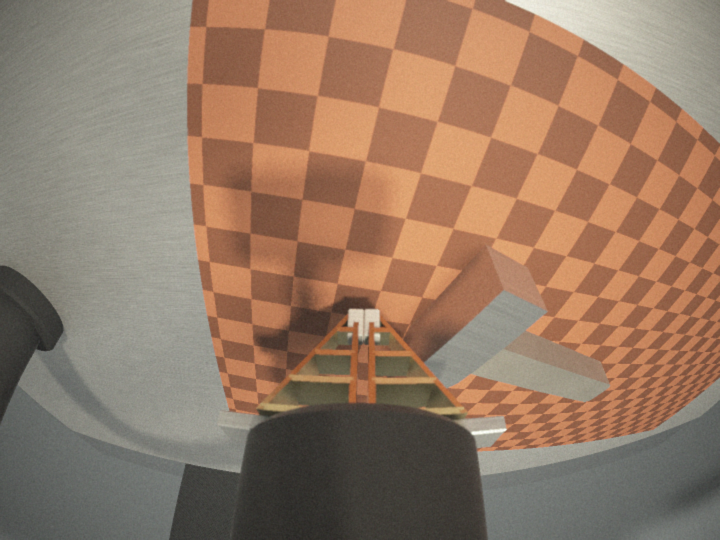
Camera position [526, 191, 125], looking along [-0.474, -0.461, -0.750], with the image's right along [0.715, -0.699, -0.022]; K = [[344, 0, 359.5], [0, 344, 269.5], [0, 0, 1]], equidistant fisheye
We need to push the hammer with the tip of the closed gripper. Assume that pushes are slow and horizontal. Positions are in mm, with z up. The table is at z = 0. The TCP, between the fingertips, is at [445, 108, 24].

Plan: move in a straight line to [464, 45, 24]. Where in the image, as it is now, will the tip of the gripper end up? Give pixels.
[471, 353]

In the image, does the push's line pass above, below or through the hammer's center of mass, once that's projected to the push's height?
Through it

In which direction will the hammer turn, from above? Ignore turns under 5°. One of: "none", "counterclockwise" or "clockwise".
none

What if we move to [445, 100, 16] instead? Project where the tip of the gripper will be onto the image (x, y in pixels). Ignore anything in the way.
[376, 310]

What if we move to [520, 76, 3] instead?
[526, 238]

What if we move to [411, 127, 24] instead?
[284, 326]
